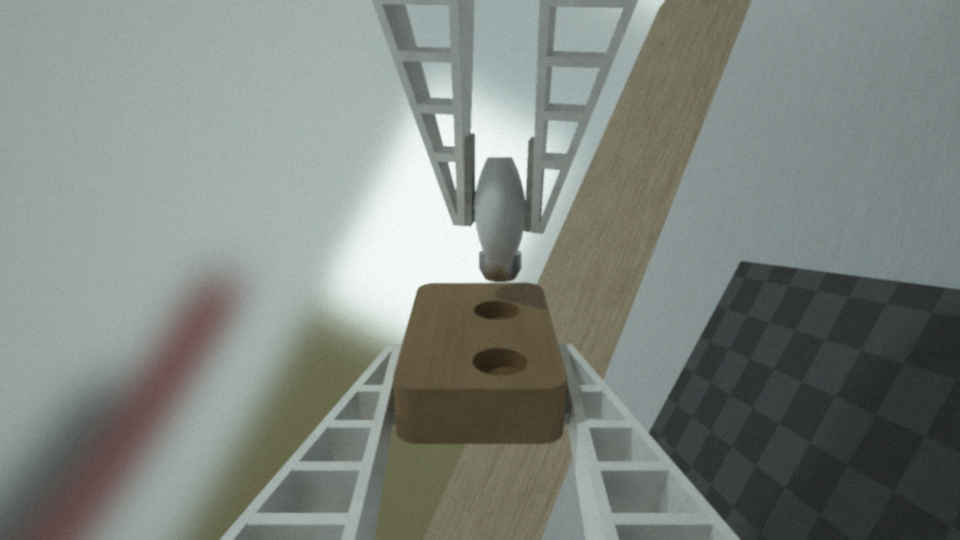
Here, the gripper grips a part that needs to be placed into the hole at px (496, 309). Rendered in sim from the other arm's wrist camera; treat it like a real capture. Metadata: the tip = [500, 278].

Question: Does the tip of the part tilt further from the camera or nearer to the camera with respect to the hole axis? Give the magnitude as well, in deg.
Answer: Nearer, 7°

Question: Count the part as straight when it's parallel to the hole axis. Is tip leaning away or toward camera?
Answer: toward

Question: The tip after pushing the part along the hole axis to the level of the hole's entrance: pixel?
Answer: [499, 294]

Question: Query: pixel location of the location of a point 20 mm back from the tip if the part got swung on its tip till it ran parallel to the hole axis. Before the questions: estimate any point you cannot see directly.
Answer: [500, 220]

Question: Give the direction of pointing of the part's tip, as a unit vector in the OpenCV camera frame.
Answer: [0.01, 0.97, 0.23]

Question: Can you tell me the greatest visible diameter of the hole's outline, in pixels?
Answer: 45 px

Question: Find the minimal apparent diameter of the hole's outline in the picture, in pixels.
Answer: 19 px

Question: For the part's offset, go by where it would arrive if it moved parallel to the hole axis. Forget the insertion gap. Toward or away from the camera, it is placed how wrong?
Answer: Too far away from the camera

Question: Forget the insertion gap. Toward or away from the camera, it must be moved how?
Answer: Toward the camera

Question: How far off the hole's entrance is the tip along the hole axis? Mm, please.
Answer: 5.9 mm

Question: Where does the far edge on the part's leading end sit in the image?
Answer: [500, 274]
